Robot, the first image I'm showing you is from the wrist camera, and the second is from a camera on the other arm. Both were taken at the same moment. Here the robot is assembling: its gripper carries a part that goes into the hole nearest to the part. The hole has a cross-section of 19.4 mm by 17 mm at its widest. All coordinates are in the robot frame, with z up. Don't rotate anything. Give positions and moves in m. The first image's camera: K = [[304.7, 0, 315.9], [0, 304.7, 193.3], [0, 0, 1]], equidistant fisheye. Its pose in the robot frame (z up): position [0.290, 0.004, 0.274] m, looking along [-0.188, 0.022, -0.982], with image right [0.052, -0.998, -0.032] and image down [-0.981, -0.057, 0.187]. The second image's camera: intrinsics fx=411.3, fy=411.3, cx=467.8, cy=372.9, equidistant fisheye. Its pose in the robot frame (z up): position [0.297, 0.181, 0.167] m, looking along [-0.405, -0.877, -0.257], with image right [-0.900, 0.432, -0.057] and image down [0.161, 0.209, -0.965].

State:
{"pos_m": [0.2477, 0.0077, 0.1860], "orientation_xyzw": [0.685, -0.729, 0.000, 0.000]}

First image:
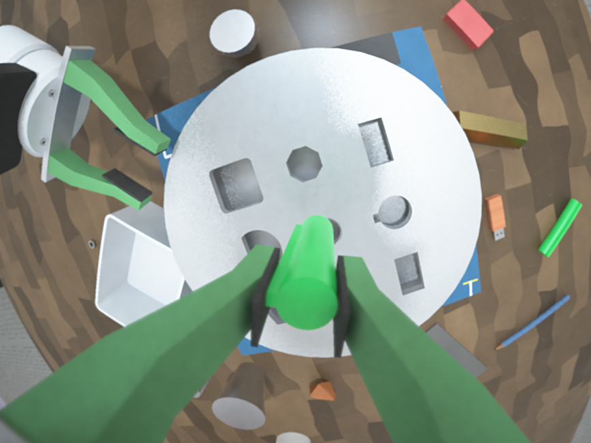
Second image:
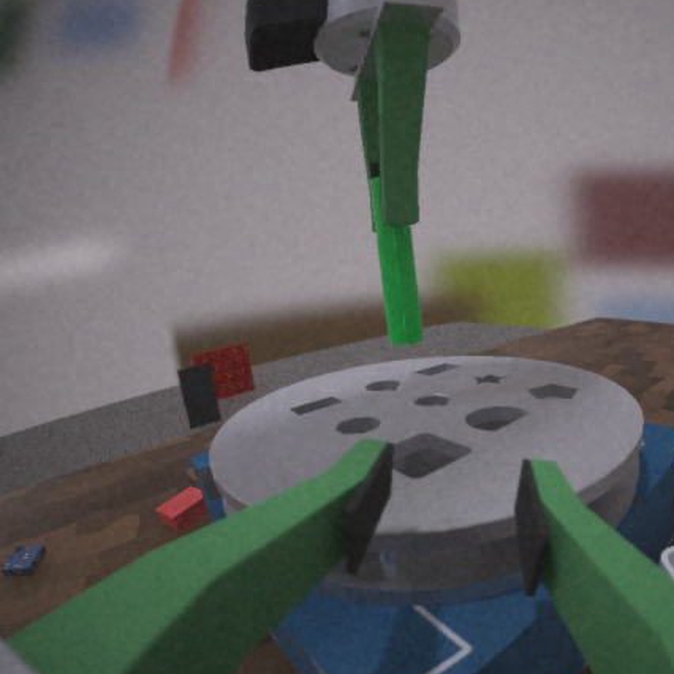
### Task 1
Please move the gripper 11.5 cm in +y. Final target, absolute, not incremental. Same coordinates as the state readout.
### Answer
[0.2477, 0.1227, 0.1860]
